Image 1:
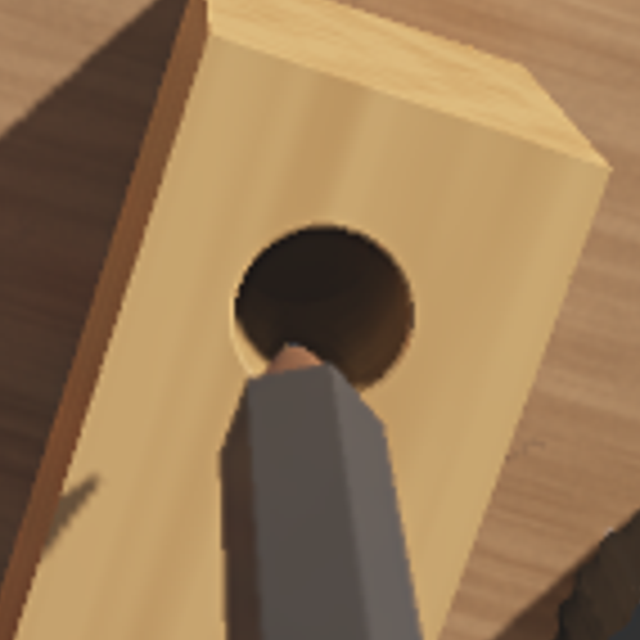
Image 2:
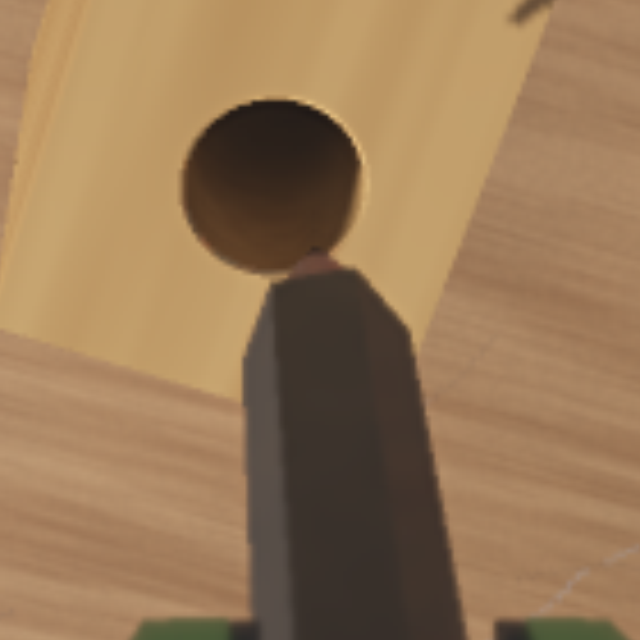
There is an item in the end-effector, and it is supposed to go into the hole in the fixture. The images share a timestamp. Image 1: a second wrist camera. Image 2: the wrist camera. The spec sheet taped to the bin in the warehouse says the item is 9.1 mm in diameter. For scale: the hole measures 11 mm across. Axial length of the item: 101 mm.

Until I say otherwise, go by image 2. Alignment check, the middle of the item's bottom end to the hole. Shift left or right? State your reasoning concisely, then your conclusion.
Leading end at [315, 255], hole at [274, 187]
Gap along the axis ≈ 10.8 mm
Pushed straight in, it lands at [311, 189]
Its miss has a component of 36.3 px right
Scale that way ≈ 16.37 px/mm
Offset = 36.3 / 16.37 = 2.2 mm
Answer: left
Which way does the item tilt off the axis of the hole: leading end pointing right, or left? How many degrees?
left, 1 deg
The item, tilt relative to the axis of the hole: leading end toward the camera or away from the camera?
away
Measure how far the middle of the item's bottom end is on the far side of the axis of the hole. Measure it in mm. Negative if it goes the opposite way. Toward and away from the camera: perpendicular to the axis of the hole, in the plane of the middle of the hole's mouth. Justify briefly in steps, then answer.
Leading end at [315, 255], hole at [274, 187]
Gap along the axis ≈ 10.8 mm
Pushed straight in, it lands at [311, 189]
Its miss has a component of 4.9 px away from the camera
Scale that way ≈ 15.59 px/mm
Offset = 4.9 / 15.59 = 0.3 mm
Answer: +0.3
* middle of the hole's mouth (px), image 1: [321, 316]
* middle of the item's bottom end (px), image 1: [291, 349]
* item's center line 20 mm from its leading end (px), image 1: [303, 457]
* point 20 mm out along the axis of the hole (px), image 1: [336, 384]
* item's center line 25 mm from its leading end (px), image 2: [331, 393]
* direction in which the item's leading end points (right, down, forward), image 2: [0.00, -0.43, 0.90]
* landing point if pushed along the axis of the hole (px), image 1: [285, 314]
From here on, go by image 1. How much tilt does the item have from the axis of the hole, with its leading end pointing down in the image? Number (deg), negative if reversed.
-5
